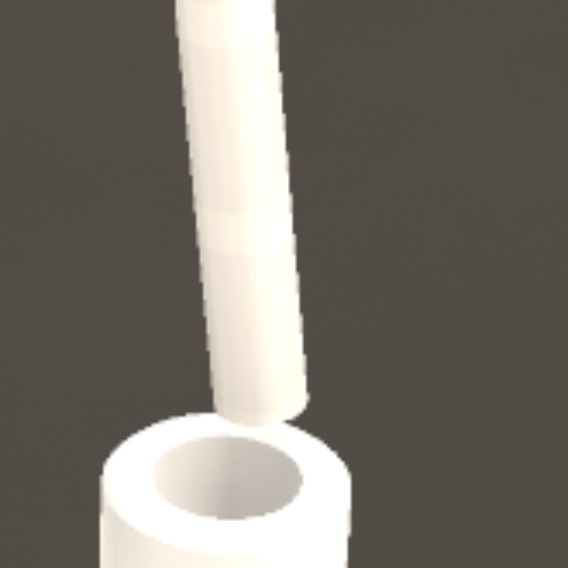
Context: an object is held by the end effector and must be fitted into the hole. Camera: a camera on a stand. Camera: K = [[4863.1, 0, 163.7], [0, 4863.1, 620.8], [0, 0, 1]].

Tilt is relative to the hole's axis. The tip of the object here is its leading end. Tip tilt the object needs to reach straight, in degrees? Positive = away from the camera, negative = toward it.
+2°
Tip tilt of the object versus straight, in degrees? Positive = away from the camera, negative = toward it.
-2°
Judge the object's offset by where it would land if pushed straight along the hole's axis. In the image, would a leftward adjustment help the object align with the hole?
Yes
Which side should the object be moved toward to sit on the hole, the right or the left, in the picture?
left
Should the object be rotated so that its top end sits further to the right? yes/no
yes
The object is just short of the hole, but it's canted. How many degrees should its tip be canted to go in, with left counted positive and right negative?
+7°
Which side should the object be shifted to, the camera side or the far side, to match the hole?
The camera side, 4.6 mm.
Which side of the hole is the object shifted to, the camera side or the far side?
The far side, 4.6 mm.
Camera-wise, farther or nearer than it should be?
Farther
